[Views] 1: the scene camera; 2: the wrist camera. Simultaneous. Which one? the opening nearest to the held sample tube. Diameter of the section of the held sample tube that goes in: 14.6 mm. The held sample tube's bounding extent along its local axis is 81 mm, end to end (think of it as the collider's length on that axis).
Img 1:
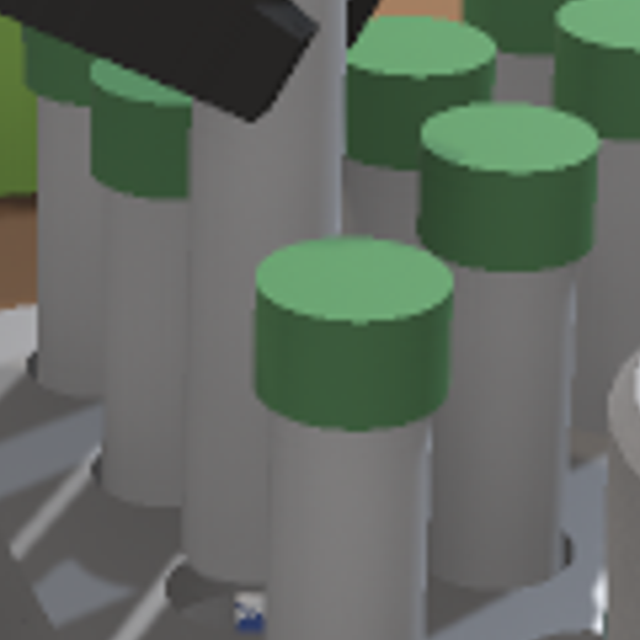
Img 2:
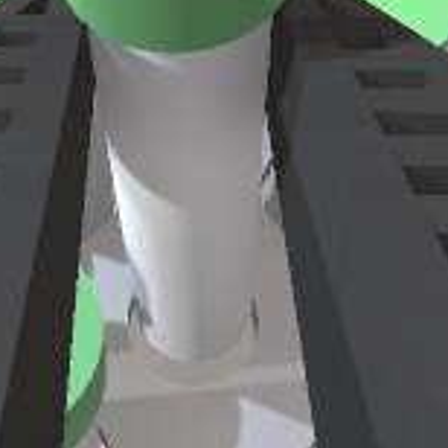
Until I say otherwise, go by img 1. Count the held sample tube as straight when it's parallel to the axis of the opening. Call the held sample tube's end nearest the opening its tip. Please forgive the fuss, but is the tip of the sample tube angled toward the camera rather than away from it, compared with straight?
Yes
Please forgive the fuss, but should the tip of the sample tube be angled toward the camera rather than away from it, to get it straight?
No
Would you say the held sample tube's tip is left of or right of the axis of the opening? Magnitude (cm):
0.0 cm
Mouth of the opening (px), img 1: [250, 587]
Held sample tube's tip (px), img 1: [255, 559]
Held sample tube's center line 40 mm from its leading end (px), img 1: [265, 178]
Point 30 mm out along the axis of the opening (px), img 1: [255, 312]
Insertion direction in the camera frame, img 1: [-0.03, 0.95, 0.32]
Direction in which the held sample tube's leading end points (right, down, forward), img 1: [-0.03, 0.97, 0.26]
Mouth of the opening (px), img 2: [192, 319]
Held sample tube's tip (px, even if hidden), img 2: [193, 306]
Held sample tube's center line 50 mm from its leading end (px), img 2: [183, 101]
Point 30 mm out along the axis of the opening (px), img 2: [203, 214]
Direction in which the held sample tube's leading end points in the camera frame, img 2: [0.04, 0.61, 0.79]
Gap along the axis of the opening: 0.3 cm
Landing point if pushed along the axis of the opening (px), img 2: [192, 316]
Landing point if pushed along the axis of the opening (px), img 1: [254, 588]
